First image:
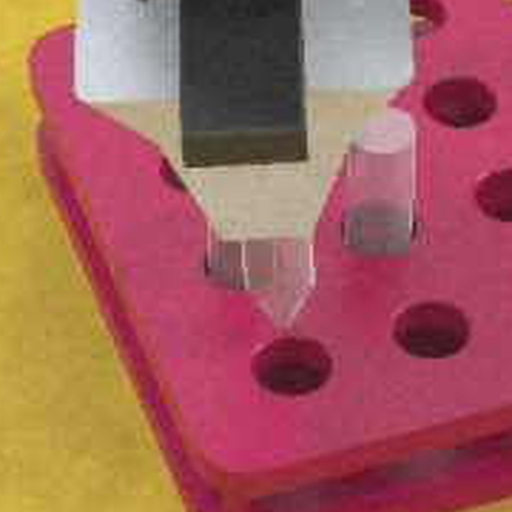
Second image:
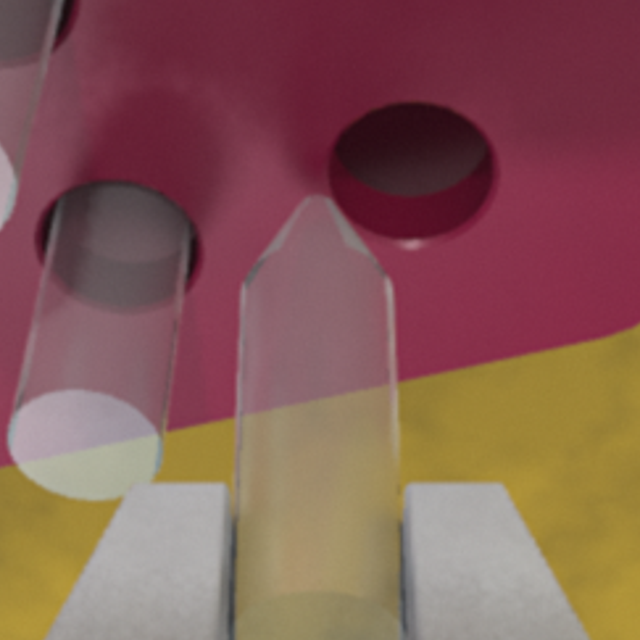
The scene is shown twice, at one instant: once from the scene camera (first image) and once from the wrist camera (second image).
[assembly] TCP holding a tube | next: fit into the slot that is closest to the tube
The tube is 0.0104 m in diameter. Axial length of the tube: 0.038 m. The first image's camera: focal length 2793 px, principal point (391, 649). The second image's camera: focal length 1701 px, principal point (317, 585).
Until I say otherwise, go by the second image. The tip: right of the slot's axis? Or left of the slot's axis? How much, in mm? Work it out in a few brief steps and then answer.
Tip at (317, 209), slot at (410, 177)
Gap along the axis ≈ 2.5 mm
Pushed straight in, it lands at (318, 187)
Its miss has a component of 92.2 px left
Scale that way ≈ 13.93 px/mm
Offset = 92.2 / 13.93 = 6.6 mm
Answer: 6.6 mm left
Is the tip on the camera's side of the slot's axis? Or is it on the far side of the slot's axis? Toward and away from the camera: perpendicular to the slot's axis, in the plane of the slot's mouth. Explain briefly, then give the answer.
The second image: tip at (317, 209), slot at (410, 177)
The first image: tip at (283, 321), slot at (291, 364)
Let g be the gap along the axis, d the offset away from the second image's camera, and s the offset to the right in the second image
s ≈ -6.6 mm
In the second image it looks 2.1 mm out along the axis: 0.59 g + 0.81 d + 0.04 s = 2.1
In the first image it looks -1.2 mm across the axis (right is positive): -1.0 d + 0.02 s = -1.2
Solving: g = 2.5 mm, d = 1.1 mm
Answer: Far side
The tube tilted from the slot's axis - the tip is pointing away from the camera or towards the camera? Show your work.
If it were straight, the tube would be seen about 37° from end-on
It's seen about 40° from end-on
Its back end leans 40 - 37 = 3° away from the camera, so its tip points towards the camera
Answer: Towards
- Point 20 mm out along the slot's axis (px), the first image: (291, 272)
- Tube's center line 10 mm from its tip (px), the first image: (279, 276)
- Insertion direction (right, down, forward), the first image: [-0.03, 0.59, 0.81]
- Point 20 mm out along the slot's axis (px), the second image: (411, 366)
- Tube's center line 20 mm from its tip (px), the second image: (317, 415)
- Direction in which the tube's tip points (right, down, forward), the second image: [0.00, -0.79, 0.61]
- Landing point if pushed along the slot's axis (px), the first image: (283, 332)
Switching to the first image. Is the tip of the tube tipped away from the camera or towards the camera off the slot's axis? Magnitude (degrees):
2° away
